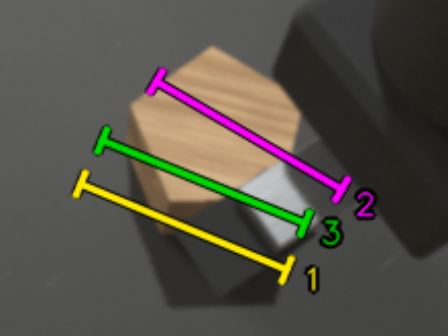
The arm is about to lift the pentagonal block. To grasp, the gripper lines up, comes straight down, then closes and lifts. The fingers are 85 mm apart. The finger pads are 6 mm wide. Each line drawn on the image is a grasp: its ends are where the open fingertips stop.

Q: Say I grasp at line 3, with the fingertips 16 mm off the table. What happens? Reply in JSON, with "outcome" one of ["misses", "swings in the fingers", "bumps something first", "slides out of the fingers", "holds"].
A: {"outcome": "holds"}
